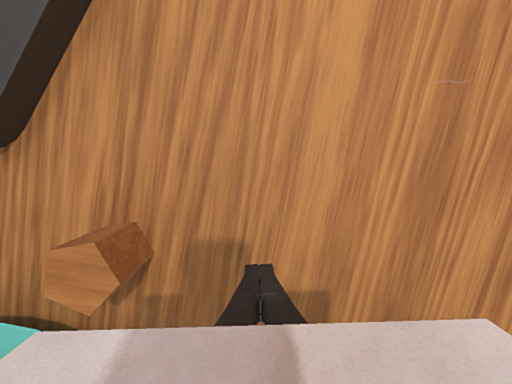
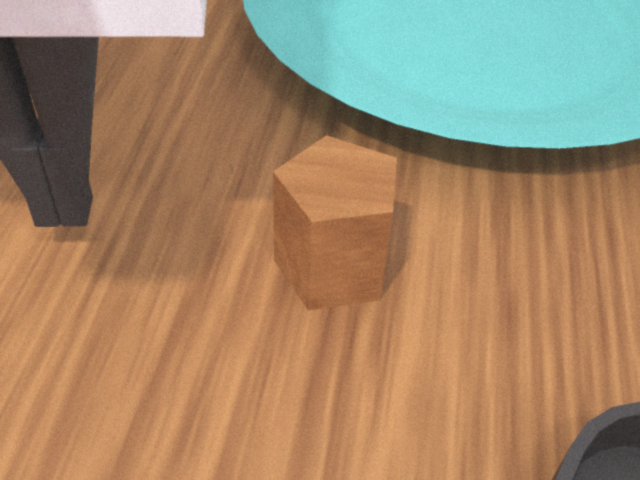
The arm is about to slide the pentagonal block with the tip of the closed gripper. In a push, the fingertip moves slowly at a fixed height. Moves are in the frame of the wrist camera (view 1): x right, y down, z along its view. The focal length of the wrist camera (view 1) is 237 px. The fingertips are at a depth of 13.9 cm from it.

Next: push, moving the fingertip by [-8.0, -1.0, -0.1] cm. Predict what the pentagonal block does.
It slides along with almost no turn.
